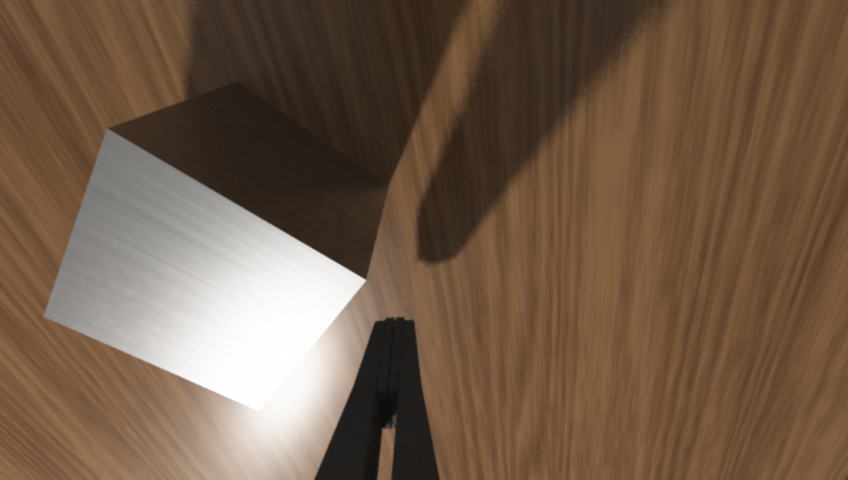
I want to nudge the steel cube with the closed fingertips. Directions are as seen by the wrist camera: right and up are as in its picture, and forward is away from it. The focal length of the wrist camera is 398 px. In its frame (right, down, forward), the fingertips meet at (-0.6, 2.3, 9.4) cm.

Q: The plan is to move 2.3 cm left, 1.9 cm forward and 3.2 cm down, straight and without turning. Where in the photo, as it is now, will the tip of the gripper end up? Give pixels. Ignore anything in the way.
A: (320, 433)

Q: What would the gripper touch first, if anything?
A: Nothing

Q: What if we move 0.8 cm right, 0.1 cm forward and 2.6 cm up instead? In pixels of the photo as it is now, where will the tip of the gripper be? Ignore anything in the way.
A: (431, 228)
